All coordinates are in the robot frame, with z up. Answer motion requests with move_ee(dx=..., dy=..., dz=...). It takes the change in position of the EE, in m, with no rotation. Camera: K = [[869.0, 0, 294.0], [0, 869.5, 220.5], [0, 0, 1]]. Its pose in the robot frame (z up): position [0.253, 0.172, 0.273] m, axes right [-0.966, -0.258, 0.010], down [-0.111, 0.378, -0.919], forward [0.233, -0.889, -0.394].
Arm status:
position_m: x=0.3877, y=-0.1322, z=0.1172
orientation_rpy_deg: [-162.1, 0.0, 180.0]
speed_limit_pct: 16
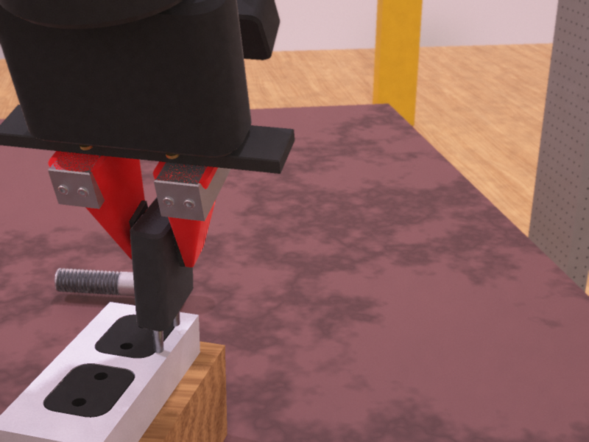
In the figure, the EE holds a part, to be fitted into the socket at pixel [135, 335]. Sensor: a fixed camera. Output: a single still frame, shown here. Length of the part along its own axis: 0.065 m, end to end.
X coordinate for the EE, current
0.3877 m
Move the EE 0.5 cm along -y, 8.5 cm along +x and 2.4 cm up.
move_ee(dx=0.0850, dy=-0.0050, dz=0.0240)
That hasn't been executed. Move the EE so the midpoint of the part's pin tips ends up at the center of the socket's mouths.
move_ee(dx=0.0154, dy=-0.0003, dz=-0.0017)
